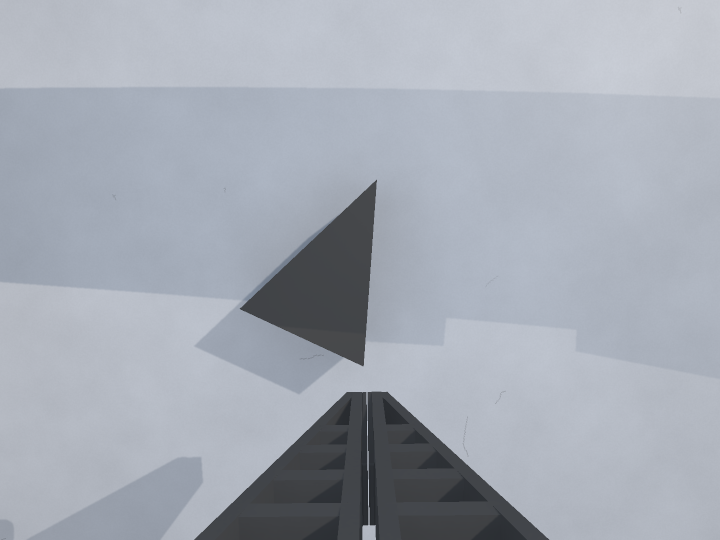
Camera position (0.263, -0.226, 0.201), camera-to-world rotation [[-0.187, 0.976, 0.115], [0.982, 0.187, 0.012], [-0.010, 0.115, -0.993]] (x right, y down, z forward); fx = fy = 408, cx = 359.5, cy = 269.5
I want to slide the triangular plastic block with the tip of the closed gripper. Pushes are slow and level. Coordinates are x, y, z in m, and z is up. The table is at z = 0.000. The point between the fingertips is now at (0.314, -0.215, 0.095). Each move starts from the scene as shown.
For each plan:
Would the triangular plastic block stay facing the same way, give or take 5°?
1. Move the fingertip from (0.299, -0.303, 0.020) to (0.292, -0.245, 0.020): No
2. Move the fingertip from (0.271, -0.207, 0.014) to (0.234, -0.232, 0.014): No
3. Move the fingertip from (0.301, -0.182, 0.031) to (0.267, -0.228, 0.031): No
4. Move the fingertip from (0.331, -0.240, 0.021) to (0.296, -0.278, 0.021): No
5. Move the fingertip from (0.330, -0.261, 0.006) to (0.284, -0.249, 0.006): No
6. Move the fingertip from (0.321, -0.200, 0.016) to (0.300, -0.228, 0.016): No
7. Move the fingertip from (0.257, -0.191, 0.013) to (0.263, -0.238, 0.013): No
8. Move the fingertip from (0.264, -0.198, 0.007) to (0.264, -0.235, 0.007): No
